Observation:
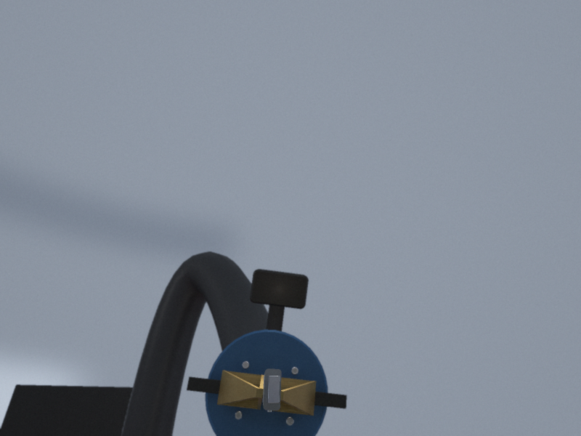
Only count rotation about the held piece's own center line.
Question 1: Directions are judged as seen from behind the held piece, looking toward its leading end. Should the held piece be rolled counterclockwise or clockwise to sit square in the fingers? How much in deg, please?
Counterclockwise, 4.5 deg
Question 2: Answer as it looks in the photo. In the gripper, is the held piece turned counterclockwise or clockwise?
Counterclockwise
